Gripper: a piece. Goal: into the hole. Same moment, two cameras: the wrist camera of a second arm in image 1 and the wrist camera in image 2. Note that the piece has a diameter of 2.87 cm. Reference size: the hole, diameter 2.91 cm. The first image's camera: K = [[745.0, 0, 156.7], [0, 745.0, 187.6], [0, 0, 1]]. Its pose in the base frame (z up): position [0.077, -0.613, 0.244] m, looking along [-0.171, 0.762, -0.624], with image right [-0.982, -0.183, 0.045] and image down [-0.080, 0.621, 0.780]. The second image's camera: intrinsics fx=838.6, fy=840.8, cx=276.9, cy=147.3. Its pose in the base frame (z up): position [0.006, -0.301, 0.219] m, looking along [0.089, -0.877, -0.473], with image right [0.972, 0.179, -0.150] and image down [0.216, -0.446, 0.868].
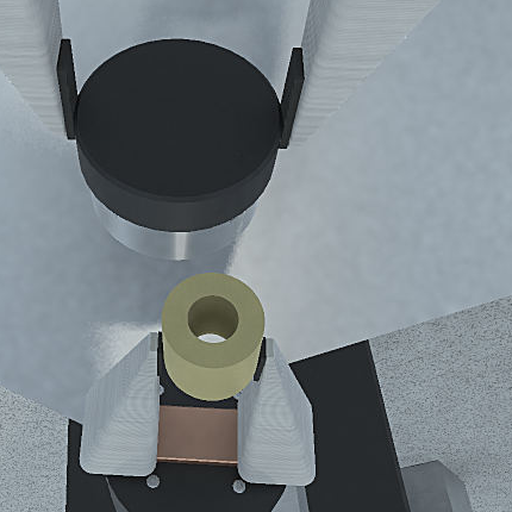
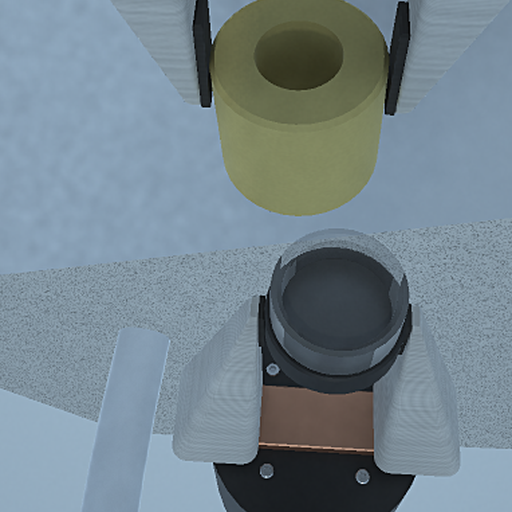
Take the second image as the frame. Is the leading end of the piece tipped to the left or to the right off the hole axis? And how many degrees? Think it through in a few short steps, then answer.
Leading end at (299, 147)
20 mm back along its center line: (299, 81)
If it were straight, that would be at (303, 79)
The difference has a component of 4.5 px to the left
At about 6.04 px/mm, that's 4.5 / 6.04 = 0.7 mm
Its tail end leans asin(0.7 / 20) = 2° that way, so its leading end points to the right
Answer: right, 2°
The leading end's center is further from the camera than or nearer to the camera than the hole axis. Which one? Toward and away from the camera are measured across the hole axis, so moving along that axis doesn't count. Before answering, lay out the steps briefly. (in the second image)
The second image: leading end at (299, 147), hole at (339, 289)
The first image: leading end at (212, 318), hole at (175, 185)
Let g be the gap along the axis, d the offset away from the second image's camera, and s the offset to the right in the second image
s ≈ -11.9 mm
In the second image it looks 24.1 mm out along the axis: 0.42 g + 0.91 d + 0.06 s = 24.1
In the first image it looks 36.4 mm out along the axis: 0.55 g - 0.83 d + 0.06 s = 36.4
Solving: g = 64.0 mm, d = -2.3 mm
Answer: nearer
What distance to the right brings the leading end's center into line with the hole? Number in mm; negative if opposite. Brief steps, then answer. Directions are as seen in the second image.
Leading end at (299, 147), hole at (339, 289)
Gap along the axis ≈ 64.0 mm
Pushed straight in, it lands at (291, 292)
Its miss has a component of 48.0 px to the left
Scale that way ≈ 4.03 px/mm
Offset = 48.0 / 4.03 = 11.9 mm
Answer: 11.9
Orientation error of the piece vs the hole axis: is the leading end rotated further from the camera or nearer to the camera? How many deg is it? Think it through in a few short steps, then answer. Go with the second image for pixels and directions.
If it were straight, the piece would be seen about 34° from end-on
It's seen about 33° from end-on
Its tail end leans 34 - 33 = 1° nearer to the camera, so its leading end points further from the camera
Answer: further, 1°
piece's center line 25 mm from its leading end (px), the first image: (210, 353)
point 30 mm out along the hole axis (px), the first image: (172, 254)
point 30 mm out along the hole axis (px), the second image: (349, 232)
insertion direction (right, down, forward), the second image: [-0.01, 0.56, 0.83]
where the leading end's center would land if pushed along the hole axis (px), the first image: (233, 193)
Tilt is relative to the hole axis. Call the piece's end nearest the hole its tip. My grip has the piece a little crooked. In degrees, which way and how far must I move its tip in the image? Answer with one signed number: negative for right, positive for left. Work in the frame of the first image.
-2°
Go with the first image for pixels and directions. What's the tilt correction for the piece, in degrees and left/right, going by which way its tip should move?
2° right
